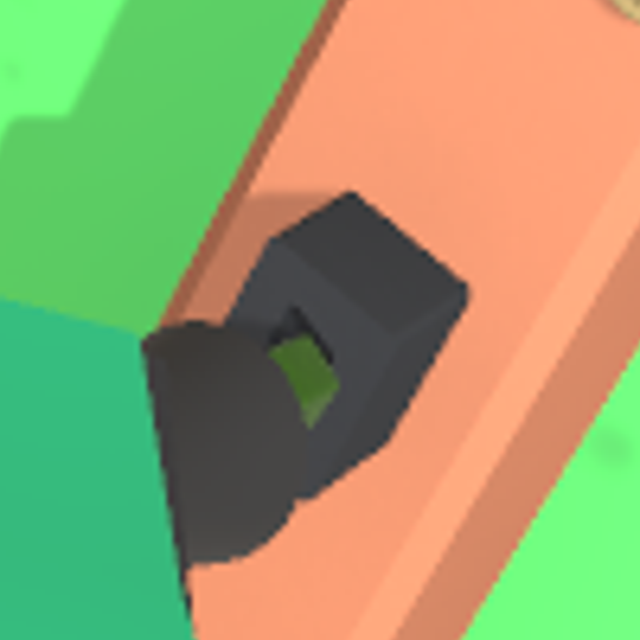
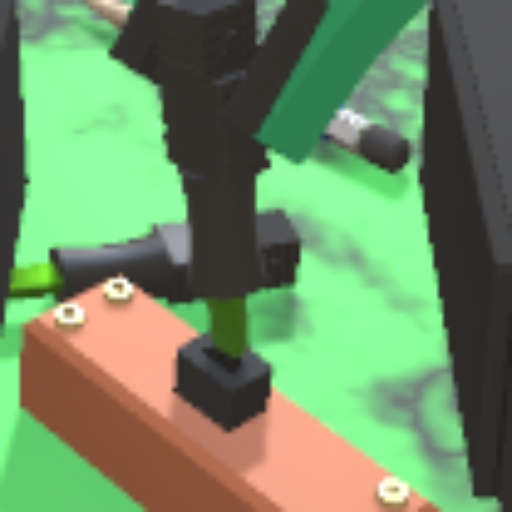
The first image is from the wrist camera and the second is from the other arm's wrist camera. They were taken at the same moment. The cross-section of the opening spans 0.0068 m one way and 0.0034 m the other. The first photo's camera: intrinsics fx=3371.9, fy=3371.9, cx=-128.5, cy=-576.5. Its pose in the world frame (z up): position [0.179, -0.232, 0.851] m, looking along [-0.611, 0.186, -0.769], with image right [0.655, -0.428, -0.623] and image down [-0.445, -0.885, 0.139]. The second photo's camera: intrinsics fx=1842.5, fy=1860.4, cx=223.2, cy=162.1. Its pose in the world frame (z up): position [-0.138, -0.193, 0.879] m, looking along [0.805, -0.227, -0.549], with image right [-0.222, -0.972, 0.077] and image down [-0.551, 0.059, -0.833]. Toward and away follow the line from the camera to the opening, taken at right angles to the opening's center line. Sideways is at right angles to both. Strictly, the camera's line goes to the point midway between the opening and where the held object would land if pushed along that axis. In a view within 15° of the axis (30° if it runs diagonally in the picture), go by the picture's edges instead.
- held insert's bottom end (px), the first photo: [304, 394]
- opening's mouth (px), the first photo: [289, 370]
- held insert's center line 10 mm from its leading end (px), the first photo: [216, 434]
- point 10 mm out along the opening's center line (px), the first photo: [184, 441]
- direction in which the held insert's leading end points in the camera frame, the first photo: [0.54, 0.04, 0.84]
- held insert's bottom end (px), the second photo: [232, 350]
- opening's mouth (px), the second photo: [224, 357]
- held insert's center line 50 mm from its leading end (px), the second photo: [206, 28]
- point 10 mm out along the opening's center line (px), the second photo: [230, 303]
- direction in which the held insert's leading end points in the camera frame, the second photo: [0.07, 0.90, 0.42]
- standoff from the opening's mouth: 0.7 mm
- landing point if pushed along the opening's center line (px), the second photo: [232, 353]
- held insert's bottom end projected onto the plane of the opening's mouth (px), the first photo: [310, 389]

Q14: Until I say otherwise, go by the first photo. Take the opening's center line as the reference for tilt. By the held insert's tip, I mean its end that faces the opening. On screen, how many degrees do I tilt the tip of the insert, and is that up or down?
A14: 5°, up

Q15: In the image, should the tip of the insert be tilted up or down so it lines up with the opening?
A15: up

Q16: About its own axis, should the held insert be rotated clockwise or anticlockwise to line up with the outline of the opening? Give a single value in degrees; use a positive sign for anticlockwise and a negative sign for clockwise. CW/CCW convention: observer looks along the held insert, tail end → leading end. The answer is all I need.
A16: 3

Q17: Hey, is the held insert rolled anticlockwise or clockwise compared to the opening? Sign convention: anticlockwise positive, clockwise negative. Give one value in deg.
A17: -3

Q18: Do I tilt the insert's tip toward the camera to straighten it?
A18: Yes.

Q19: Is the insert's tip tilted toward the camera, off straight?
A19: No.

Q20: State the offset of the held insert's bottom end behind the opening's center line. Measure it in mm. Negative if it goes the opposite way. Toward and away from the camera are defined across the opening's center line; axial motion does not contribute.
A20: -0.5
